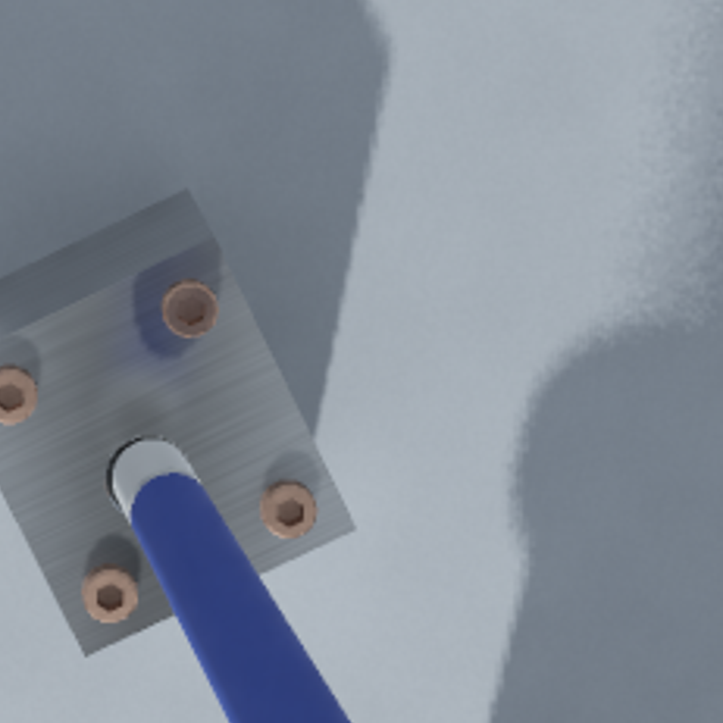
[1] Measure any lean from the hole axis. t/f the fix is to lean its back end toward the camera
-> true
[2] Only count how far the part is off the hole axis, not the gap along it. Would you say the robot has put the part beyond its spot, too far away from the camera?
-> No
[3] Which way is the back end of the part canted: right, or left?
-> It's canted right.
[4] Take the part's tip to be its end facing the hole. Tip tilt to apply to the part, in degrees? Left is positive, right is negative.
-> -8°
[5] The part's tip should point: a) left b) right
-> b
